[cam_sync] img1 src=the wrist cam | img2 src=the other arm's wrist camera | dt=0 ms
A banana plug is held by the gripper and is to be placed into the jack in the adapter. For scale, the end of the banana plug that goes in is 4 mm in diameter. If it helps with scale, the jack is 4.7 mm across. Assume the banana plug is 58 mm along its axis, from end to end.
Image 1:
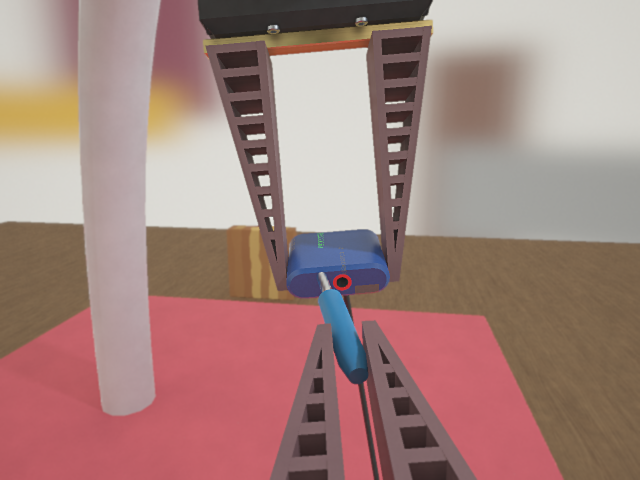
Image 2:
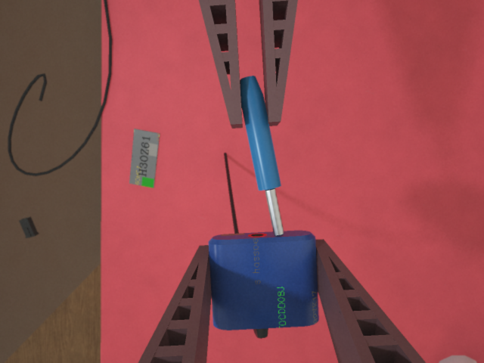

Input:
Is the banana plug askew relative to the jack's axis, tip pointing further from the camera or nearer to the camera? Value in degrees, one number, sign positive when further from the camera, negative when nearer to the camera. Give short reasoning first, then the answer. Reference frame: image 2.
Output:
If it were straight, the banana plug would be seen about 78° from end-on
It's seen about 76° from end-on
Its tail end leans 78 - 76 = 2° nearer to the camera, so its tip points further from the camera
Answer: 2
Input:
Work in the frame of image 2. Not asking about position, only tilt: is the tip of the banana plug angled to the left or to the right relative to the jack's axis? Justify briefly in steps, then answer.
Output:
Tip at [279, 235]
50 mm back along its center line: [252, 101]
If it were straight, that would be at [272, 99]
The difference has a component of 20.3 px to the left
At about 2.77 px/mm, that's 20.3 / 2.77 = 7.3 mm
Its tail end leans asin(7.3 / 50) = 8° that way, so its tip points to the right
Answer: Right
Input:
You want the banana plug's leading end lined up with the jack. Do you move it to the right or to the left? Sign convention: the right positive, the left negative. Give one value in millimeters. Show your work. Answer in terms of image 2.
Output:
Tip at [279, 235], jack at [257, 235]
Gap along the axis ≈ 0.3 mm
Pushed straight in, it lands at [279, 236]
Its miss has a component of 21.9 px to the right
Scale that way ≈ 2.66 px/mm
Offset = 21.9 / 2.66 = 8.2 mm
Answer: -8.2
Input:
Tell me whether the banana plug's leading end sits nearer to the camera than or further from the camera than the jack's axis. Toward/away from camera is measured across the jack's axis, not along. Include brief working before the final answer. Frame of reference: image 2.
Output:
Image 2: tip at [279, 235], jack at [257, 235]
Image 1: tip at [321, 276], jack at [342, 282]
Let g be the gap along the axis, d the offset away from image 2's camera, and s the offset to the right in image 2
s ≈ 8.2 mm
In image 2 it looks -0.4 mm out along the axis: 0.98 g + 0.2 d - 0.01 s = -0.4
In image 1 it looks -3.4 mm out along the axis: 0.52 g + 0.85 d - 0.1 s = -3.4
Solving: g = 0.3 mm, d = -3.2 mm
Answer: Nearer
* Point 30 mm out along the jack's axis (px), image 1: [348, 329]
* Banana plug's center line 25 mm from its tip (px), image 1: [334, 310]
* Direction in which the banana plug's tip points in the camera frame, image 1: [-0.17, -0.39, 0.90]
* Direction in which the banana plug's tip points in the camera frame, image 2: [0.20, 0.98, 0.07]
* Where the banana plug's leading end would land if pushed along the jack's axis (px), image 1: [321, 275]
